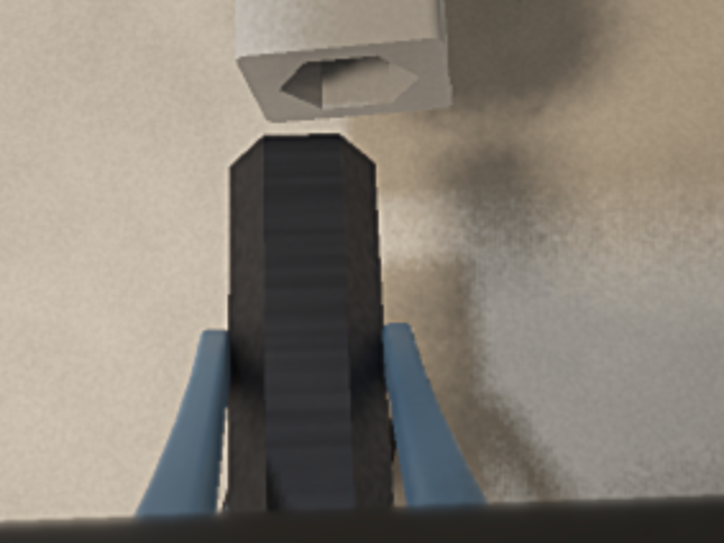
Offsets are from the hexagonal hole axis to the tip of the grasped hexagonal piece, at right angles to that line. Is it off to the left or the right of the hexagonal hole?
left

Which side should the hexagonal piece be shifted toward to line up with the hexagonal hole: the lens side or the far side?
the far side

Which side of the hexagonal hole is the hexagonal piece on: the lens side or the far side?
the lens side

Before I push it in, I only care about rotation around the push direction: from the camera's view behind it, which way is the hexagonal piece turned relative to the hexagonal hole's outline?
Clockwise

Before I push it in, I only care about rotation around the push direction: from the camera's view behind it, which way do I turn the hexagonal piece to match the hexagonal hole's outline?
Counterclockwise

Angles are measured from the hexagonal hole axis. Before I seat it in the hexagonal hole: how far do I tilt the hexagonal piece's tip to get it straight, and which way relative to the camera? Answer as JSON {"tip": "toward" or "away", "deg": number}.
{"tip": "toward", "deg": 7.9}

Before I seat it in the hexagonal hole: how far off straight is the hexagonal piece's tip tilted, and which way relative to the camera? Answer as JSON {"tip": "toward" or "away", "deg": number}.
{"tip": "away", "deg": 7.9}
